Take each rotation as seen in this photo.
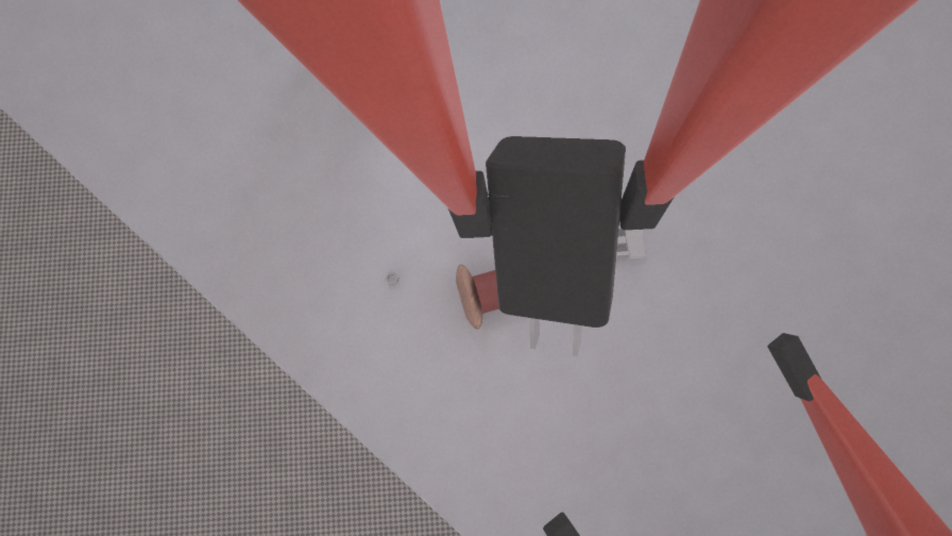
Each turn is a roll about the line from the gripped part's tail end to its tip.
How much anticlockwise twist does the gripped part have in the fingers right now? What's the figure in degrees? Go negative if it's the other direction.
-15
